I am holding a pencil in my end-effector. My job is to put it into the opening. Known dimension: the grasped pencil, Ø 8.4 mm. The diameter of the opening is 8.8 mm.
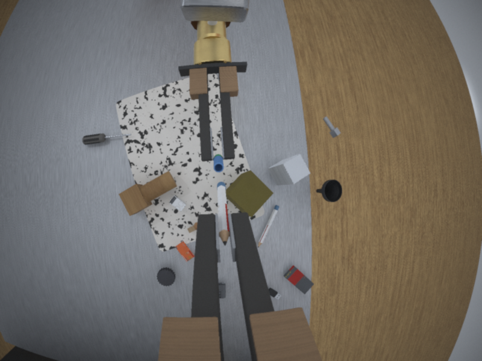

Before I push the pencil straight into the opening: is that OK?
Not yet. Shift the pencil 1.6 mm to the left and 7.4 mm toward the viewer. Then guide it straight in.
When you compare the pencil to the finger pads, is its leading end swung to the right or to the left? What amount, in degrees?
1° right
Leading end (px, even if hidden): (221, 185)
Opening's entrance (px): (218, 167)
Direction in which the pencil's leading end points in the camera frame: [-0.12, -0.40, 0.91]
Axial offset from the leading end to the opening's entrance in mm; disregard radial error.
Can't tell exactly from this far: roughly 15 to 40 mm. A closer look would help.
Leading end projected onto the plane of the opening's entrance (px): (220, 173)
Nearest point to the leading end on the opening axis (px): (219, 178)
